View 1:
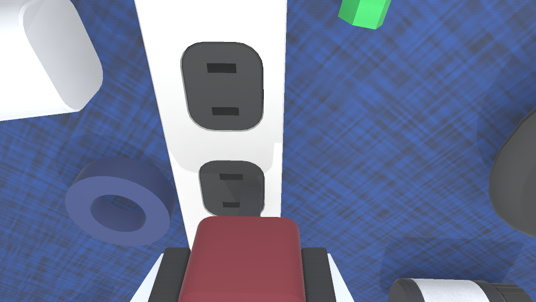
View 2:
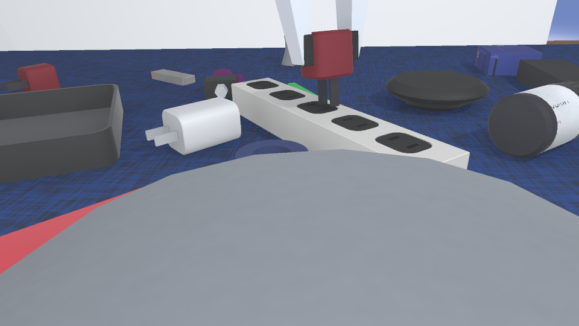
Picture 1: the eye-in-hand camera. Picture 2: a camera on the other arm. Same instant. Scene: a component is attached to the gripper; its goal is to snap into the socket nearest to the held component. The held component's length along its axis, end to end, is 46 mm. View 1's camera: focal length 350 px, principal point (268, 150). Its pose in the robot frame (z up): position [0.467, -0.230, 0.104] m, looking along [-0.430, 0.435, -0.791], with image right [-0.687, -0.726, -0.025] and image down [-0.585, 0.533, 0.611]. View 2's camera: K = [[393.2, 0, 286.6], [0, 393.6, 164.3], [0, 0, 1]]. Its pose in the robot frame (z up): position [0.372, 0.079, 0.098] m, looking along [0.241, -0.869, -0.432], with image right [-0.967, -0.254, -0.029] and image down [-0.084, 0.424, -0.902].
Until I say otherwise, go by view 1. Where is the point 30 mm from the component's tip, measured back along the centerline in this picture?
(246, 276)
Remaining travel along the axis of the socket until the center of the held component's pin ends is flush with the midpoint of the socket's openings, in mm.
1.0 mm
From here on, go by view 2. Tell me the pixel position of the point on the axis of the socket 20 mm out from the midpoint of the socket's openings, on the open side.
(317, 76)
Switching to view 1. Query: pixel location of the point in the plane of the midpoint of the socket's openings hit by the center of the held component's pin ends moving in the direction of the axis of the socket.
(252, 200)
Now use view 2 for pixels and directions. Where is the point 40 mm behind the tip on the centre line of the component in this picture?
(325, 40)
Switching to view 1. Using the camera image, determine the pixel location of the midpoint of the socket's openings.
(232, 191)
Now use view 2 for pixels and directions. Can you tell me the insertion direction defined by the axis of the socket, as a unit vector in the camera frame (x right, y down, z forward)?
[0.03, 0.90, 0.43]
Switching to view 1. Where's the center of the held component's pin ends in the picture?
(252, 203)
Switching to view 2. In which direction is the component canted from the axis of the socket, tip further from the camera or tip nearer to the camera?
Nearer
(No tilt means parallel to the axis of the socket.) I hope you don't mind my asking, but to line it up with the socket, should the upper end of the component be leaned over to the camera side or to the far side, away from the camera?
Camera side
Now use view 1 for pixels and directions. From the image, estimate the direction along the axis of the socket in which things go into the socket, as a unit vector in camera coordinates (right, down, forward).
[0.02, -0.61, 0.79]
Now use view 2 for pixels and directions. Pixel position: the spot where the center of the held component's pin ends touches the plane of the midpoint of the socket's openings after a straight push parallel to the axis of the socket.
(328, 106)
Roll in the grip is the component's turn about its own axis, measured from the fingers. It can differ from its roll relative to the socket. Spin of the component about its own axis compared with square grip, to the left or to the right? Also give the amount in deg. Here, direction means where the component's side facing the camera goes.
Left, 1°
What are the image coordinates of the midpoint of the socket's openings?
(317, 107)
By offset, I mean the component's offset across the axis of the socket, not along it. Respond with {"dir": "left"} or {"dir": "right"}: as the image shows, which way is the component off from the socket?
{"dir": "right"}
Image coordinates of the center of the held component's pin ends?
(328, 105)
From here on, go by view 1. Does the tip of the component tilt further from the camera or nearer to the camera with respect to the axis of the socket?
Further
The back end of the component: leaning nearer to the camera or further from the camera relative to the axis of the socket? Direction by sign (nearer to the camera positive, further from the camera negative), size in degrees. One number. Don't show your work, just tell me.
7
